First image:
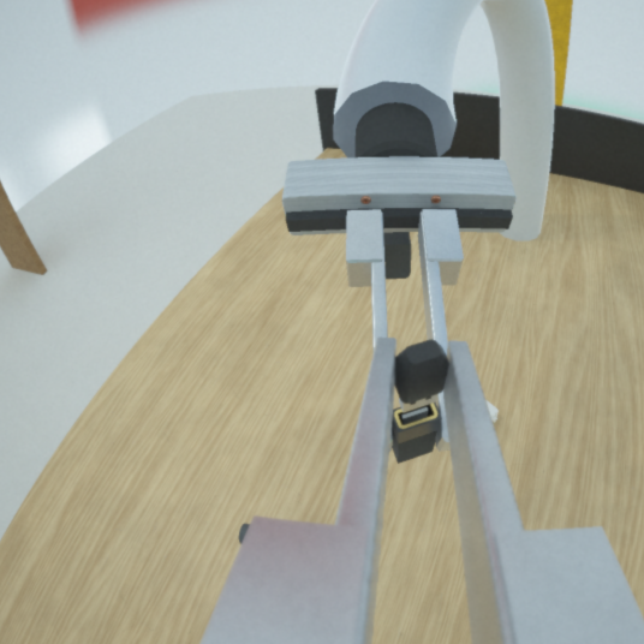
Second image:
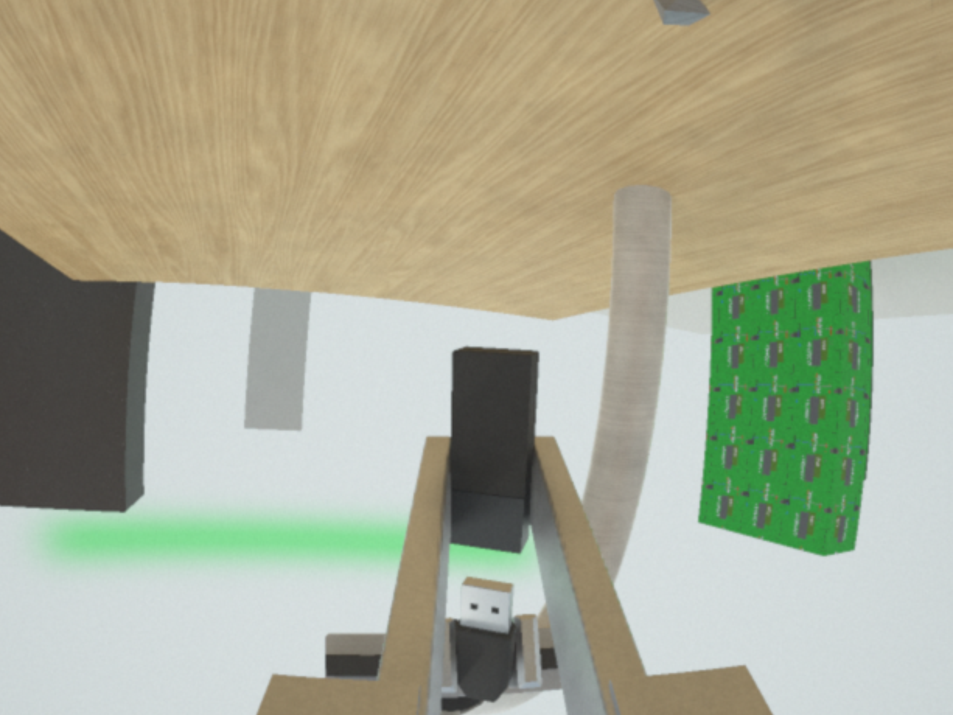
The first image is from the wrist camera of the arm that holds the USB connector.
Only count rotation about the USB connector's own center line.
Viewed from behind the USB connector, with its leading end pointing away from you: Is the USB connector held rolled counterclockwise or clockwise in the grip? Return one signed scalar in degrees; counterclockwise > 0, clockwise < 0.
22
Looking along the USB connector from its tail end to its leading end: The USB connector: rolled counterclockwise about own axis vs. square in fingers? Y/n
yes
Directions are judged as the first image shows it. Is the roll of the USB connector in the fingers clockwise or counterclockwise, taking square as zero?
counterclockwise
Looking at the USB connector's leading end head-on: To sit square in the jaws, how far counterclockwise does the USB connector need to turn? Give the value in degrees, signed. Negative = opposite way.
22
